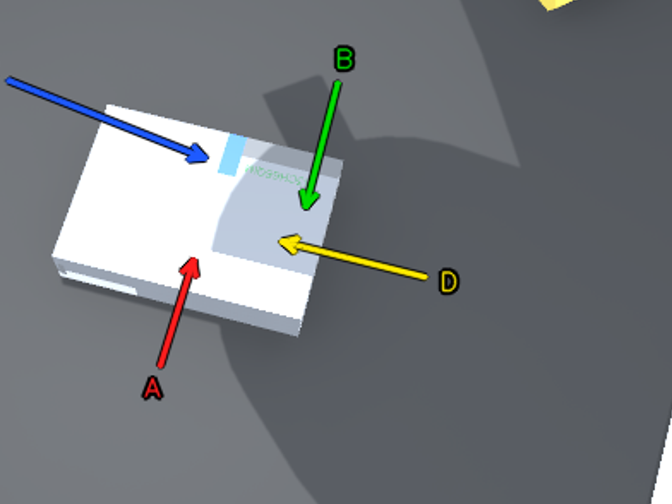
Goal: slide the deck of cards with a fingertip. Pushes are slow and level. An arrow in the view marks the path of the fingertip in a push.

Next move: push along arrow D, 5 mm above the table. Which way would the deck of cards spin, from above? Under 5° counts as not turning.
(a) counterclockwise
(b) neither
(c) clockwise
b
